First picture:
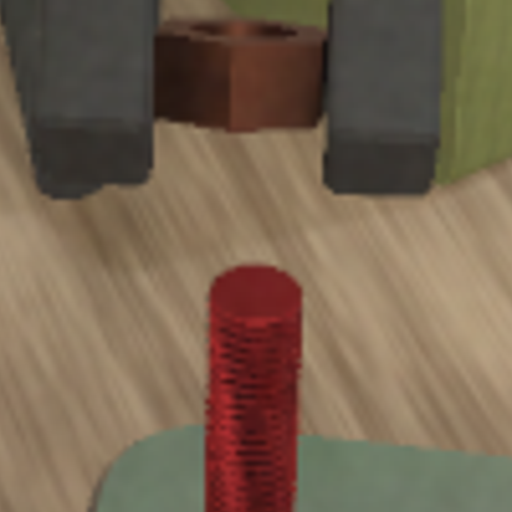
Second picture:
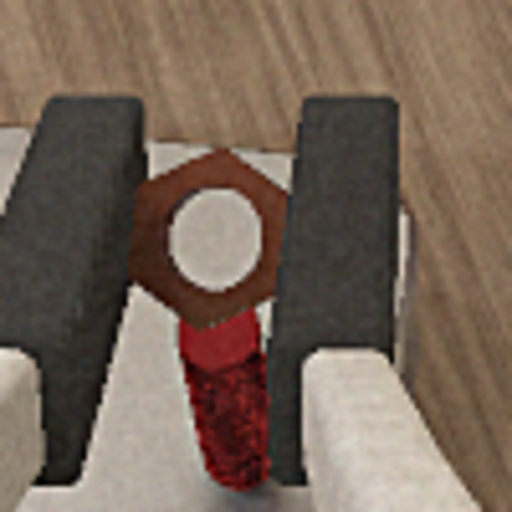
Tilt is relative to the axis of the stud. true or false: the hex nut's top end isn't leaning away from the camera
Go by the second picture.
true

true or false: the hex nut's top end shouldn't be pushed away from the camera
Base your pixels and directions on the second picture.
false

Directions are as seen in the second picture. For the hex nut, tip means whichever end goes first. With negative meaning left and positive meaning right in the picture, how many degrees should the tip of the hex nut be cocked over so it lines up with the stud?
-6.4°

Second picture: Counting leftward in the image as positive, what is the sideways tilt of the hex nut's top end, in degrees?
6.4°

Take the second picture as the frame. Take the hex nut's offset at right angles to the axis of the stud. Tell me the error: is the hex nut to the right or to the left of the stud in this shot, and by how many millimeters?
To the right, 1 millimeter

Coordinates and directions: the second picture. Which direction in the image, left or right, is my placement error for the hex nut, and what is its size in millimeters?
Right, 1 mm
